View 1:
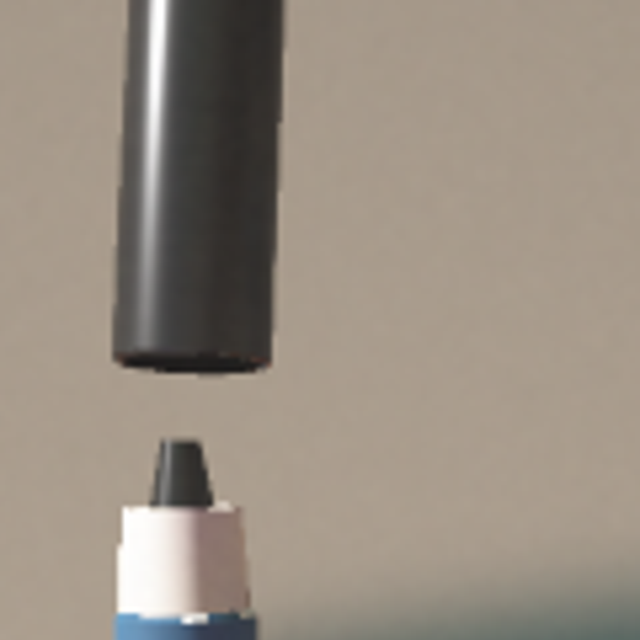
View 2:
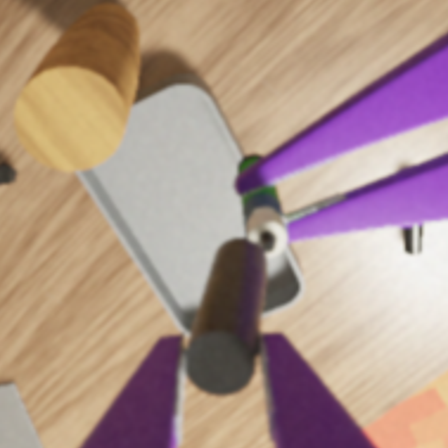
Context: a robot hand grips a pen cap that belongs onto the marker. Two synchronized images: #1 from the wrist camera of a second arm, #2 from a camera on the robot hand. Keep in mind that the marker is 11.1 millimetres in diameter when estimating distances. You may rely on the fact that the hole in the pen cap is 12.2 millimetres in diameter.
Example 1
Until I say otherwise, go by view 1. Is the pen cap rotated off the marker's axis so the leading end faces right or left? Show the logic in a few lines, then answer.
Leading end at [191, 364]
30 mm back along its center line: [205, 44]
If it were straight, that would be at [182, 36]
The difference has a component of 22.3 px right
At about 11.29 px/mm, that's 22.3 / 11.29 = 2.0 mm
Its back end leans asin(2.0 / 30) = 4° that way, so its leading end points left
Answer: Left

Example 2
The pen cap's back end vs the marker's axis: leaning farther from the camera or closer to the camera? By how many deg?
Farther, 5°

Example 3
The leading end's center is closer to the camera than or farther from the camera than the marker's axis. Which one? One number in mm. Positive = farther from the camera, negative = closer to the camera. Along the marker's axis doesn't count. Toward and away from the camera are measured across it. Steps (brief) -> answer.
View 1: leading end at [191, 364], marker at [180, 440]
View 2: leading end at [240, 262], marker at [269, 247]
Let g be the gap along the axis, d the offset away from view 1's camera, and s the offset to the right in view 1
s ≈ 1.1 mm
In view 1 it looks 6.8 mm out along the axis: 1.0 g = 6.8
In view 2 it looks -7.8 mm across the axis (right is positive): -0.99 d - 0.12 s = -7.8
Solving: g = 6.8 mm, d = 7.7 mm
Answer: 7.7
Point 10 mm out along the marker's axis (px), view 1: [177, 322]
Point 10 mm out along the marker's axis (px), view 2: [272, 262]
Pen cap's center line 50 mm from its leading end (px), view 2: [221, 355]
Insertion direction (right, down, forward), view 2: [-0.03, -0.55, 0.84]
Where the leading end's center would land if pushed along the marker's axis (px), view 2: [239, 252]
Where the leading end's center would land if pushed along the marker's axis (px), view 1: [193, 440]

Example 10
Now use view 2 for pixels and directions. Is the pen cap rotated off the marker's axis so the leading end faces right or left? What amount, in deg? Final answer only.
Right, 6°

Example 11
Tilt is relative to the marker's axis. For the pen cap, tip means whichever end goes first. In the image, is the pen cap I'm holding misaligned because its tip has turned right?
Yes
